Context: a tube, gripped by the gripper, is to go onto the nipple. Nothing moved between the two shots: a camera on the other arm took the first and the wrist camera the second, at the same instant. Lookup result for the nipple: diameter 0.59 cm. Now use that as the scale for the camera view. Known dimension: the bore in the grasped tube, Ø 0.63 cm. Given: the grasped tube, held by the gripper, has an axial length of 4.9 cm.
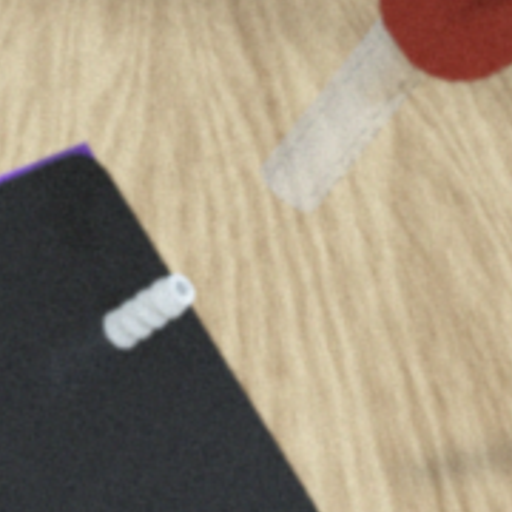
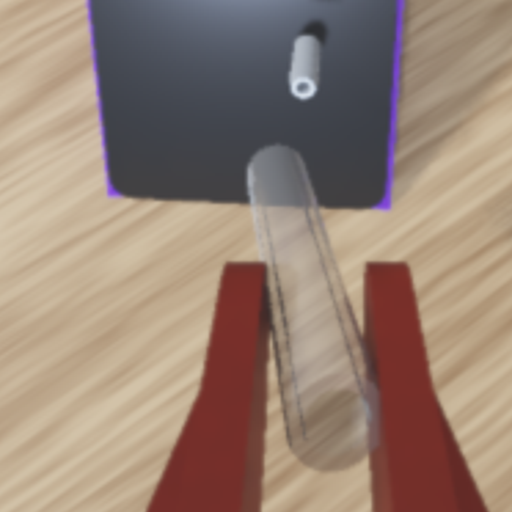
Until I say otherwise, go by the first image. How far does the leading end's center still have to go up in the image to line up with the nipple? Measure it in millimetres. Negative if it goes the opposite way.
-3.3

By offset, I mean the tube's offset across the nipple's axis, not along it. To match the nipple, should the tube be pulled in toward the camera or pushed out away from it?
Pushed out

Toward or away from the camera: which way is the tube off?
Toward the camera

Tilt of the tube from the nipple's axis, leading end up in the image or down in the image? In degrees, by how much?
16.0° down

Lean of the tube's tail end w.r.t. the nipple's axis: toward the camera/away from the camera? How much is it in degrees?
13.6° away

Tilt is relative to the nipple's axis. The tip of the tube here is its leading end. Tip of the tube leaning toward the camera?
Yes
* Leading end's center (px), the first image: [286, 190]
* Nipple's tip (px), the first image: [181, 288]
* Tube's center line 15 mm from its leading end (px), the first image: [352, 109]
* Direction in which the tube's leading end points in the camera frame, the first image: [-0.54, 0.75, 0.38]
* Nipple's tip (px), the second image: [303, 87]
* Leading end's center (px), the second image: [276, 172]
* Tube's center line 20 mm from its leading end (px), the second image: [292, 242]
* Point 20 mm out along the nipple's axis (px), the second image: [295, 159]
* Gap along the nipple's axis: 26.6 mm
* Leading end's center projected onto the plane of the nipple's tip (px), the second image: [289, 73]
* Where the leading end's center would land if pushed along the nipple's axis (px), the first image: [160, 275]
